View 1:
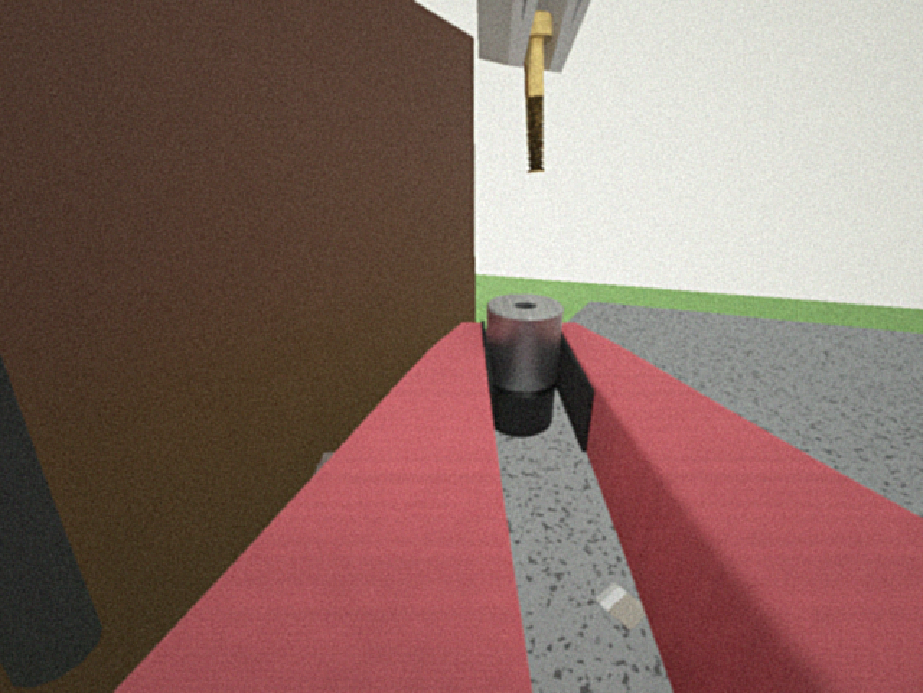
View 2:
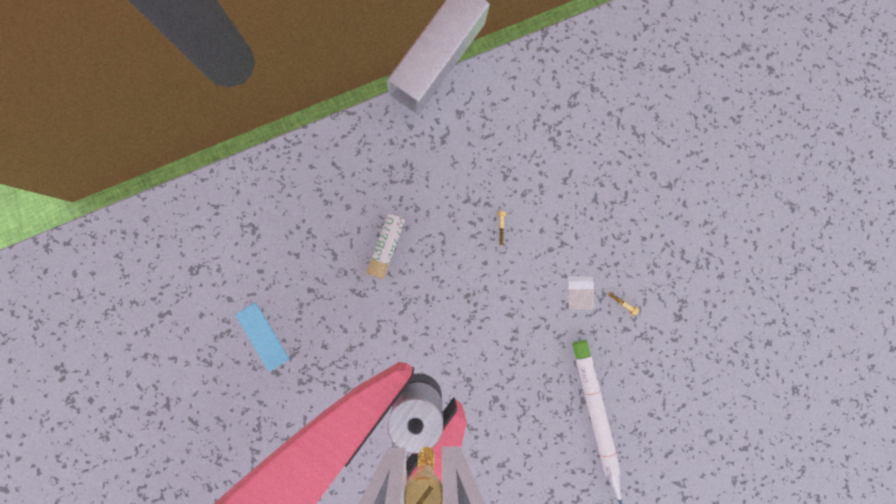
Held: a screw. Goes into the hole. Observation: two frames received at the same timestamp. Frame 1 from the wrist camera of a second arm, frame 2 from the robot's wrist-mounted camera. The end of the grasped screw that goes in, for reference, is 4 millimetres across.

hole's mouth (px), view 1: (525, 304)
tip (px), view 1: (536, 172)
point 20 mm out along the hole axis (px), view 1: (530, 212)
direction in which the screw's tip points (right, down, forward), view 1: [0.08, 0.94, 0.32]
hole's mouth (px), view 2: (415, 426)
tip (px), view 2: (426, 454)
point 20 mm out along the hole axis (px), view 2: (411, 454)
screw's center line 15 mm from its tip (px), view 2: (425, 475)
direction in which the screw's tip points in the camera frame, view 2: [-0.02, 0.13, 0.99]
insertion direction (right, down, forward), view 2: [-0.02, 0.00, 1.00]
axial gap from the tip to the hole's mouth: 27.5 mm
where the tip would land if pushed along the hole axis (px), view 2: (428, 415)
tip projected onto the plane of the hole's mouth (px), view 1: (527, 297)
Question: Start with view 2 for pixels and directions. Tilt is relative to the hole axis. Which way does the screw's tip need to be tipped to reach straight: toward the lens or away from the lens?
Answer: Toward the lens, by 7°.
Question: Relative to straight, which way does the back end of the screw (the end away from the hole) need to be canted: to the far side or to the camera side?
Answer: Far side
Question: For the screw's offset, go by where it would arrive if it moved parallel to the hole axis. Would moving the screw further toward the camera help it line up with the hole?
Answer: No
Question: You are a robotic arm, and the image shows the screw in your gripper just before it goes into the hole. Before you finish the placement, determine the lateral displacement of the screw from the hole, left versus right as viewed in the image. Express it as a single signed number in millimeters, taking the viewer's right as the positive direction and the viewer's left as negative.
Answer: +3.8 mm
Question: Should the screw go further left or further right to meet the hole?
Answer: left
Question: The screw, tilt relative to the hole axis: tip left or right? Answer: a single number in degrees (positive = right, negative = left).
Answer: 1
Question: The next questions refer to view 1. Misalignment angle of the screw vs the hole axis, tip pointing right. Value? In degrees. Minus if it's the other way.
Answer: 5
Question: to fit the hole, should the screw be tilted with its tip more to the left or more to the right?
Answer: left
